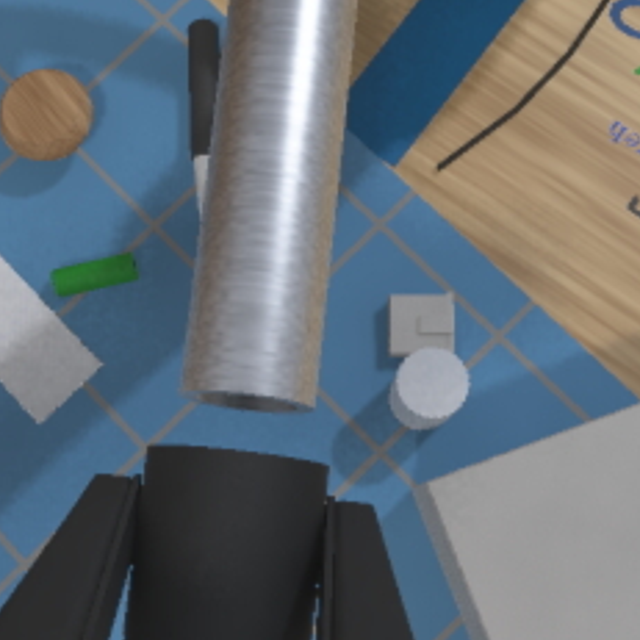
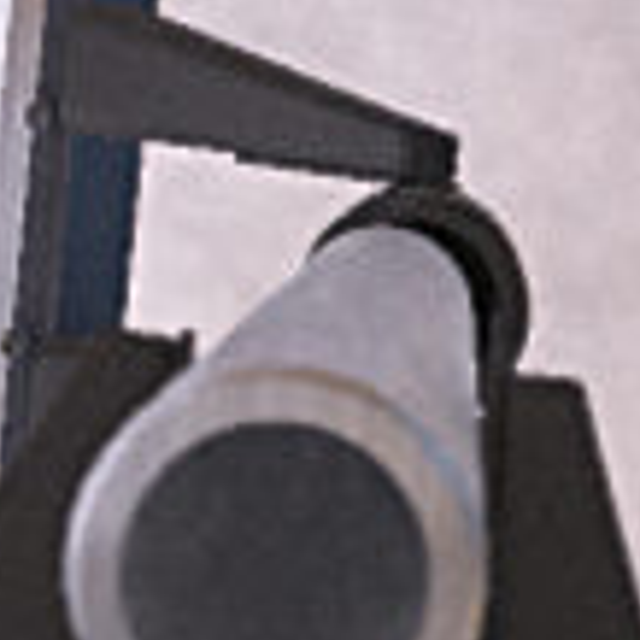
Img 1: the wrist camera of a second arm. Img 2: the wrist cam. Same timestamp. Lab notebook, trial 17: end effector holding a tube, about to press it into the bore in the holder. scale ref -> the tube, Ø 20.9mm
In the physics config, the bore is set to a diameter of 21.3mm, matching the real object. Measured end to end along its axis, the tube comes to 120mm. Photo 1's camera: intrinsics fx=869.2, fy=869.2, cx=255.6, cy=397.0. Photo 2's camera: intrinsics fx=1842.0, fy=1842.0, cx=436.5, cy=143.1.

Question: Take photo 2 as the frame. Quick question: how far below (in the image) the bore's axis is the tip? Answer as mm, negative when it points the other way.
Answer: 0.1
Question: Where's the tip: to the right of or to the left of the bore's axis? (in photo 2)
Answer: Left
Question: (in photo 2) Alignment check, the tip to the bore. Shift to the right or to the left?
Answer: Right
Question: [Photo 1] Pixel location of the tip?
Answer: (246, 402)
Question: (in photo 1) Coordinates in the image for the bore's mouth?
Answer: (238, 457)
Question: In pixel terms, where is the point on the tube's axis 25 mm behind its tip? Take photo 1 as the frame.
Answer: (264, 246)
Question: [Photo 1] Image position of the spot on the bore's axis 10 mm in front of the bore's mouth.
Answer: (245, 393)
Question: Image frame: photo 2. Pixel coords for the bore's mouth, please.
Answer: (412, 309)
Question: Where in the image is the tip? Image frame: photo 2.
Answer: (380, 318)
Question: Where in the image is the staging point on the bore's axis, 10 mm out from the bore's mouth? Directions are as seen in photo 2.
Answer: (409, 319)
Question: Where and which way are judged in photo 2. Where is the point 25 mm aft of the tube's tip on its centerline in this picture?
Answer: (369, 344)
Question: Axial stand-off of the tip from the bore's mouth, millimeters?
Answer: 8.1 mm
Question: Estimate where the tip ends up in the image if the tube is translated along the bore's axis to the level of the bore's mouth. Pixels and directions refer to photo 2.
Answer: (383, 310)
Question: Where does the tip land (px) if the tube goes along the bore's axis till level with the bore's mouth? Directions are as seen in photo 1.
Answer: (240, 455)
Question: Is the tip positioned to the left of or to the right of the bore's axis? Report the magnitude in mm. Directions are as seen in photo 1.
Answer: Right, 0.3 mm
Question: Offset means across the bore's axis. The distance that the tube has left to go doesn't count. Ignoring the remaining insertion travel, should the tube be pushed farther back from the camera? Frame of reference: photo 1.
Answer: Yes.
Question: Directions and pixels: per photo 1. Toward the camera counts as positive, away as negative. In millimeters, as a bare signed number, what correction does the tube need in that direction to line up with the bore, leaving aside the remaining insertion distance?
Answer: -3.4
